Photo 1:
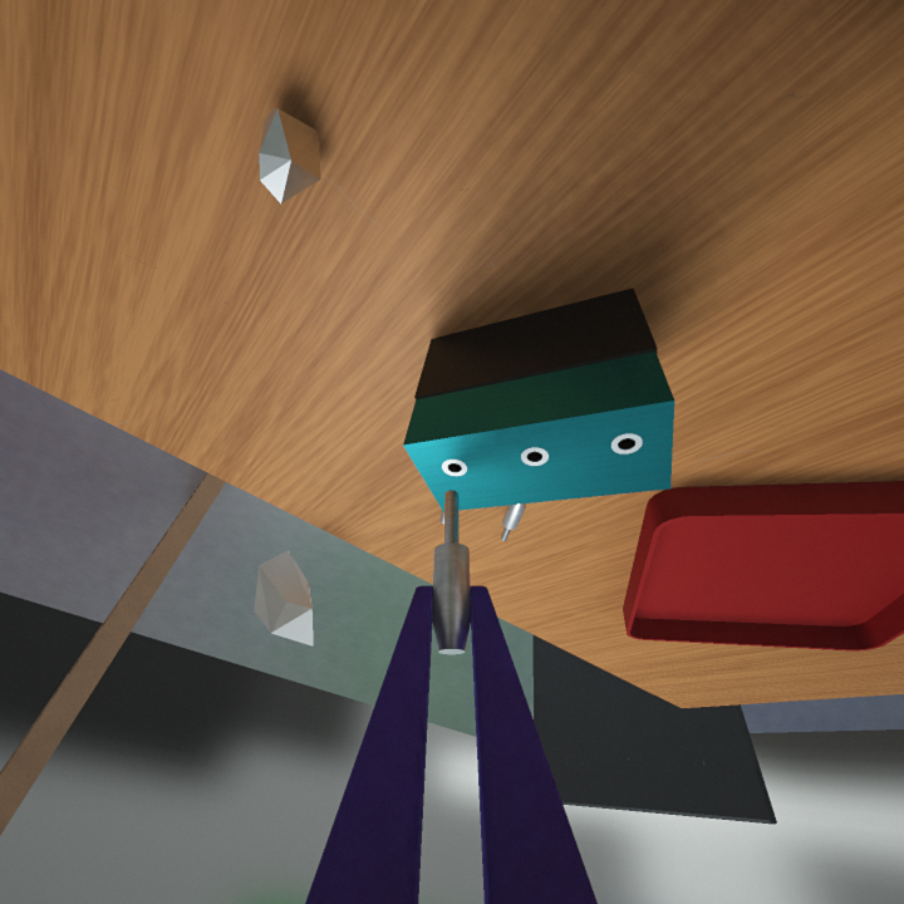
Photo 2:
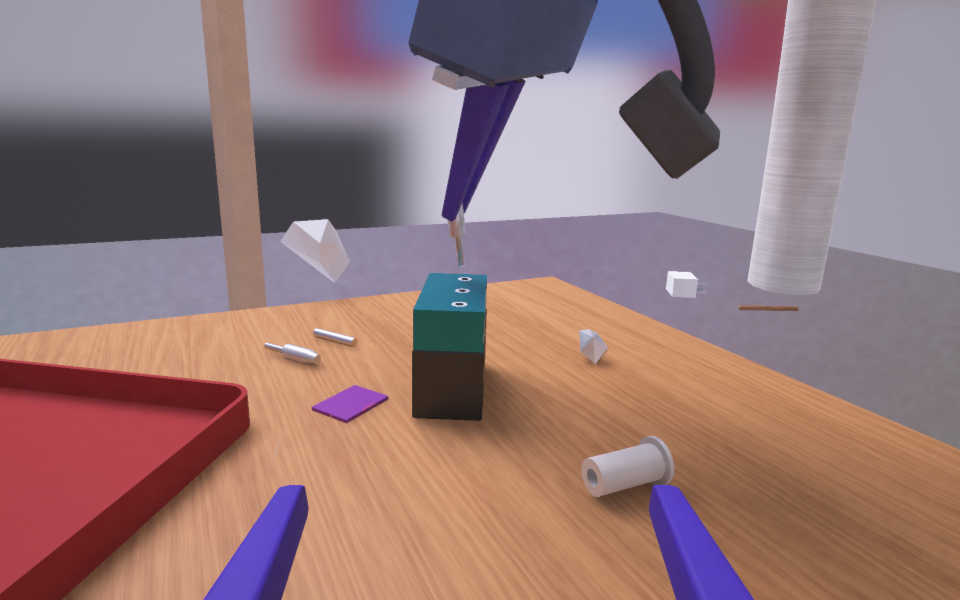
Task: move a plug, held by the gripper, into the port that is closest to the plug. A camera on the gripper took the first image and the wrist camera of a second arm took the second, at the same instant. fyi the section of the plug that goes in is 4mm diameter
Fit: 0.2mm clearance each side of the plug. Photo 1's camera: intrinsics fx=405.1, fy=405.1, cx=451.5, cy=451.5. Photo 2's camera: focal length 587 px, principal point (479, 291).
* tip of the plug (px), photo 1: (451, 492)
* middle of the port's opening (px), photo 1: (454, 467)
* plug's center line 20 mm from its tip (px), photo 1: (451, 557)
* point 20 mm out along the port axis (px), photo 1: (445, 524)
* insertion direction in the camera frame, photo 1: [0.12, -0.73, 0.67]
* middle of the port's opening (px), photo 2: (464, 279)
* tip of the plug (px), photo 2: (461, 265)
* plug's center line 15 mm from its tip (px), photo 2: (458, 240)
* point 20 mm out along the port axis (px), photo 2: (465, 244)
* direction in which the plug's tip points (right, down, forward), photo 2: [0.10, 0.93, 0.35]
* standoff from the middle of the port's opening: 7.6 mm
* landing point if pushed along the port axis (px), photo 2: (461, 278)
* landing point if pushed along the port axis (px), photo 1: (454, 472)
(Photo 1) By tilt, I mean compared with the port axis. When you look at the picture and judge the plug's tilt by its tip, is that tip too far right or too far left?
The tip is too far left.
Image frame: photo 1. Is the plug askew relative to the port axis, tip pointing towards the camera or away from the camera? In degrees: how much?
5 deg towards
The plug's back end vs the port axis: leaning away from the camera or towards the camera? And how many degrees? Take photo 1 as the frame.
5 deg away
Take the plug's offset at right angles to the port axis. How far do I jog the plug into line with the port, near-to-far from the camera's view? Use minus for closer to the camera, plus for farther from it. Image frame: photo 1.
-2.2 mm
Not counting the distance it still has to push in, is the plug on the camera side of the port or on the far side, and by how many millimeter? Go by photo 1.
On the far side, 2.2 mm.
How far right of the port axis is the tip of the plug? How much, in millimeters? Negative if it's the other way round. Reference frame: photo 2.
-2.1
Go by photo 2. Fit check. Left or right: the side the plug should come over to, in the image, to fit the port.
Right
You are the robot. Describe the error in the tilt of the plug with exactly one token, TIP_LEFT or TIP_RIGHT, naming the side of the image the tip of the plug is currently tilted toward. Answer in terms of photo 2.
TIP_RIGHT
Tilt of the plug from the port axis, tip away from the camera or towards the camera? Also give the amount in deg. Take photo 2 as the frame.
4 deg away
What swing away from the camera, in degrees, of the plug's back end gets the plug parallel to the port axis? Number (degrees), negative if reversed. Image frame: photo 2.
4
